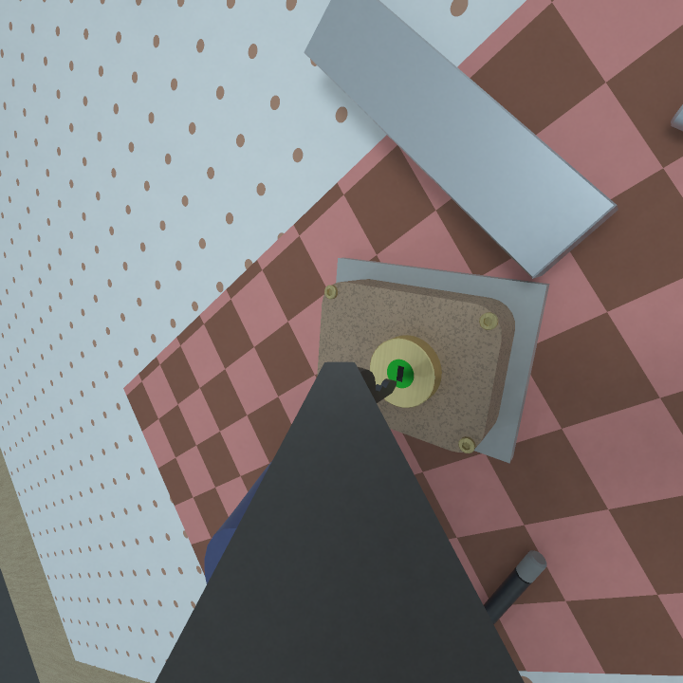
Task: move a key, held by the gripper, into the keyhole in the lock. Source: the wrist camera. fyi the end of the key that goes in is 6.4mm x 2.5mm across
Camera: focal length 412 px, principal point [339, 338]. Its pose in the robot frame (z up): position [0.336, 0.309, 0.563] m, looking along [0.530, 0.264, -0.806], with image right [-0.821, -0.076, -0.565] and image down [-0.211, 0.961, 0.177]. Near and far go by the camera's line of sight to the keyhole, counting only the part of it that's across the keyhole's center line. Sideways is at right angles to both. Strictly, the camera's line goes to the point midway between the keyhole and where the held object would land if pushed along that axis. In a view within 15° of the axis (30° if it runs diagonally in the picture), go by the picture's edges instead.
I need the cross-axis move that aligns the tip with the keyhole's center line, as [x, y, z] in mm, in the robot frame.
[0.3, -2.2, 0.0]

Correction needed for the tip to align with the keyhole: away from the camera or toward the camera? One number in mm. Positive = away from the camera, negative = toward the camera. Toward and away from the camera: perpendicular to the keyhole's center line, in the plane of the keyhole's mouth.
-1.2

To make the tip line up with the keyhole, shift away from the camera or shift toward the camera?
toward

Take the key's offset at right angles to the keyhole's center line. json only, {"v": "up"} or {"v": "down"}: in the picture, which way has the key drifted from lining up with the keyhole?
{"v": "down"}

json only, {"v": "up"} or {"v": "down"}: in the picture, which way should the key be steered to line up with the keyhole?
{"v": "up"}

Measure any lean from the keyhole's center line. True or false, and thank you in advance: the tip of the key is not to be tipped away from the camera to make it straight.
True

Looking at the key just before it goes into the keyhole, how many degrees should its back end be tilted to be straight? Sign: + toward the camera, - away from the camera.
-3°

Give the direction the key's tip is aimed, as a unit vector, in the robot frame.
[0.05, 0.02, -1.00]

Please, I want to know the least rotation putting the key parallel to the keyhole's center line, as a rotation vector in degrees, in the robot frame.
[-1, 3, 0]
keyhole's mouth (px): [400, 373]
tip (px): [393, 382]
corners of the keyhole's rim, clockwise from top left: [398, 365], [404, 366], [402, 382], [396, 380]
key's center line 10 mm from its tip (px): [382, 389]
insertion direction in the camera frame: [0.57, -0.18, 0.81]
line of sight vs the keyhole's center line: 31°
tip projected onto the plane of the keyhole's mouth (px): [400, 378]
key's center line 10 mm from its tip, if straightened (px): [381, 389]
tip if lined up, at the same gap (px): [393, 377]
